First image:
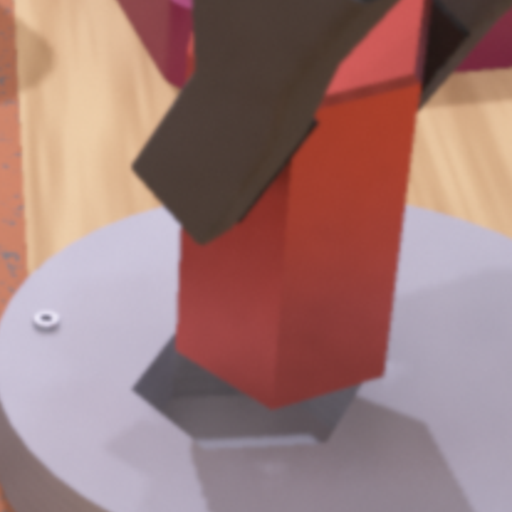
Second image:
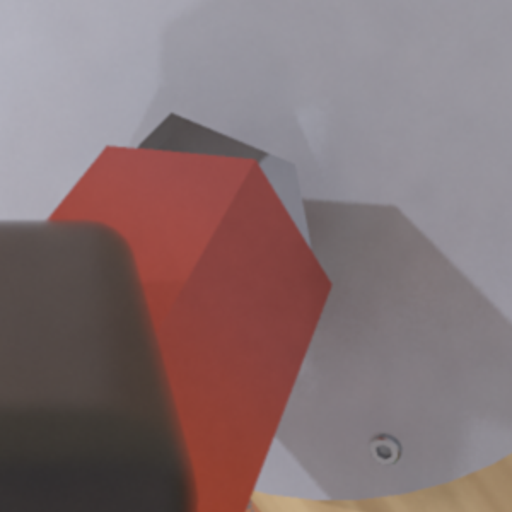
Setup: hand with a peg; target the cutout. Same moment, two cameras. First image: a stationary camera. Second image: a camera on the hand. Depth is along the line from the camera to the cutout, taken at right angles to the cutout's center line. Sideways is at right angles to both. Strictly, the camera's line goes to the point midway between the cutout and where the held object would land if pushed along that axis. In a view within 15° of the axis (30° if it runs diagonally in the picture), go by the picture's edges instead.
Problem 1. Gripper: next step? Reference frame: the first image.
Swing the peg's back end 15° farther from the camera, pivoting on its leading end. Roll it 14° clockwise, as seen from its back end. Move the peg 5 mm left. Then push it straight in.
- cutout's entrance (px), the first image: [249, 384]
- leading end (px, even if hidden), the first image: [287, 323]
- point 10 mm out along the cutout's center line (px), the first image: [253, 333]
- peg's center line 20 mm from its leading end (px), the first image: [294, 237]
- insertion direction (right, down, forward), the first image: [-0.10, 0.90, 0.42]
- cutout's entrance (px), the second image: [201, 243]
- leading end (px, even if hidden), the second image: [190, 260]
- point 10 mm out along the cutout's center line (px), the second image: [170, 266]
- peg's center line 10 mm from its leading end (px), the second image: [165, 303]
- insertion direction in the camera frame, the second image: [0.49, -0.39, 0.77]
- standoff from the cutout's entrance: 13 mm
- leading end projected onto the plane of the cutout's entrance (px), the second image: [230, 231]
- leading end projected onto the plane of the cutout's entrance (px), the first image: [281, 387]
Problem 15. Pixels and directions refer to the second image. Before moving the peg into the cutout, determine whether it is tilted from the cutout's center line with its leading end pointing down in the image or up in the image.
up
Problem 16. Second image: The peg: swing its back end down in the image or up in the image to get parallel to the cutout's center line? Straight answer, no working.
up
